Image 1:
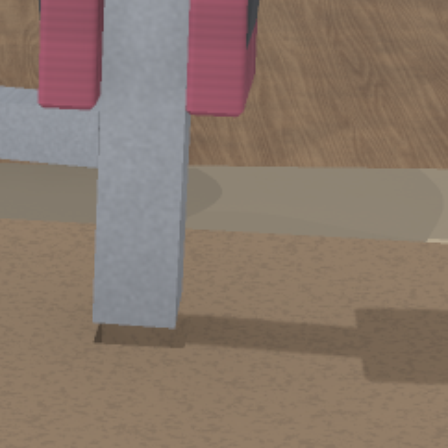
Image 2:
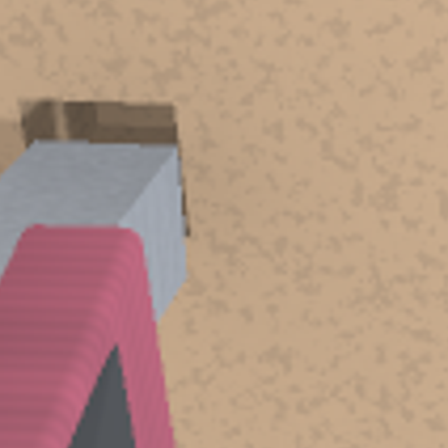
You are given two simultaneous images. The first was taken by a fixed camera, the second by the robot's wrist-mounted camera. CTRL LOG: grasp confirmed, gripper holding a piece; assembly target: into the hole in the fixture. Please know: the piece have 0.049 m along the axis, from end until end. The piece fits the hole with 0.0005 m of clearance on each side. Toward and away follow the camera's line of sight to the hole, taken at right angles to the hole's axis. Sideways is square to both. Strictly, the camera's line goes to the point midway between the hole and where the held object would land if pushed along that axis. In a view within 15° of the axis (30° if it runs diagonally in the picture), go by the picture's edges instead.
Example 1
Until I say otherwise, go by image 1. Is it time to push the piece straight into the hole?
No. Swing the piece's tail end 9° away from the camera, pivoting on its leading end. Shift the piece 0.7 mm right and 1.9 mm toward the camera. Then guide it straight in.

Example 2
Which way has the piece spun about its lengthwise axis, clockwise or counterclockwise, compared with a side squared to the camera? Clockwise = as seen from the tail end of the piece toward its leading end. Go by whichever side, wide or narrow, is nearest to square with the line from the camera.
Clockwise
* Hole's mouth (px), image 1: [142, 330]
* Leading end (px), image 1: [137, 306]
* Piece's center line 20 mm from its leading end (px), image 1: [144, 157]
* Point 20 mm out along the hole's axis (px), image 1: [148, 172]
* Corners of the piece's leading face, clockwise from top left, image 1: [101, 284], [182, 290], [174, 328], [92, 322]
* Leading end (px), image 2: [112, 209]
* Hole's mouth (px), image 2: [105, 169]
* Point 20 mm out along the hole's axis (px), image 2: [24, 325]
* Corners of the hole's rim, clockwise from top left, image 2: [17, 98], [174, 104], [190, 237], [39, 232]
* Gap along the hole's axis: 2.4 mm
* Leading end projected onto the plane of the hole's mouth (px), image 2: [121, 192]
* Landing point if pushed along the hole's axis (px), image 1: [137, 325]

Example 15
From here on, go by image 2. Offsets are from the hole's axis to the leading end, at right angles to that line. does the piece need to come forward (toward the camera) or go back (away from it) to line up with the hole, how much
forward, 1.2 mm

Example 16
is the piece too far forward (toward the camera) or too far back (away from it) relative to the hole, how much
too far back, 1.2 mm

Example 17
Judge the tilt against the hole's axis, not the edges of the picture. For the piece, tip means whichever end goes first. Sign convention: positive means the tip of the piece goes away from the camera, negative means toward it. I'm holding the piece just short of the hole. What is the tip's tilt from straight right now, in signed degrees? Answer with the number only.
7

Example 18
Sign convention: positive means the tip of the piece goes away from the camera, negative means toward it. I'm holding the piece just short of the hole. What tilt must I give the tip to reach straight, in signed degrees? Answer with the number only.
-7
